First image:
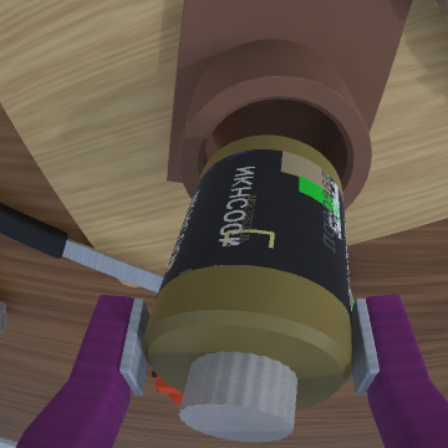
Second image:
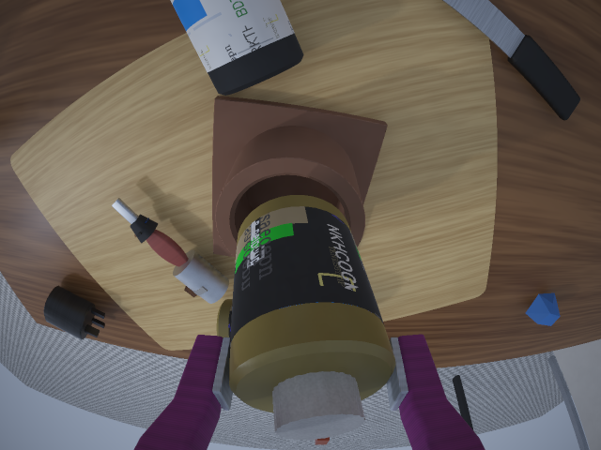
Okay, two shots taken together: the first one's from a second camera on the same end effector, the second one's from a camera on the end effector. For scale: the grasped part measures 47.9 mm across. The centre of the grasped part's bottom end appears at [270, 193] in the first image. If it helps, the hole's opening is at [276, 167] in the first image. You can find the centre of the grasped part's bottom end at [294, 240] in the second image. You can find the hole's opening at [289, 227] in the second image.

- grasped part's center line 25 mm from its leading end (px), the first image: [263, 247]
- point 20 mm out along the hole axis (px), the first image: [279, 203]
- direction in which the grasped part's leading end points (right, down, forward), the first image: [0.15, -0.54, 0.83]
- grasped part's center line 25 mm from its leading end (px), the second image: [299, 284]
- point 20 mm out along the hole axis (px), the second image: [287, 256]
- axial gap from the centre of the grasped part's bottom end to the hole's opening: 12.1 mm
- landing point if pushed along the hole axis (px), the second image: [295, 223]
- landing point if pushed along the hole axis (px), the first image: [269, 172]
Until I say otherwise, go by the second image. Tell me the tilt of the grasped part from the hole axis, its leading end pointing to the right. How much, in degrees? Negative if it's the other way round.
-7
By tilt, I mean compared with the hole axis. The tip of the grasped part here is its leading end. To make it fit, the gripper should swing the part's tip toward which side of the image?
Right
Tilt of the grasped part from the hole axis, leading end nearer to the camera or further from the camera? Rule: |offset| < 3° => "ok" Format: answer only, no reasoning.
ok
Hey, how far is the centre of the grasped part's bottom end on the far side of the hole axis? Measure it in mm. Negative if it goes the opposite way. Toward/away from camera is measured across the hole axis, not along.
-2.3
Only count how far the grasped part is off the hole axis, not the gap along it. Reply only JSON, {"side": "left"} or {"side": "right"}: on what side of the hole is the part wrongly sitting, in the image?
{"side": "right"}
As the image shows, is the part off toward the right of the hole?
Yes
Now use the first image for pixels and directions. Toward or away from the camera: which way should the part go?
Toward the camera
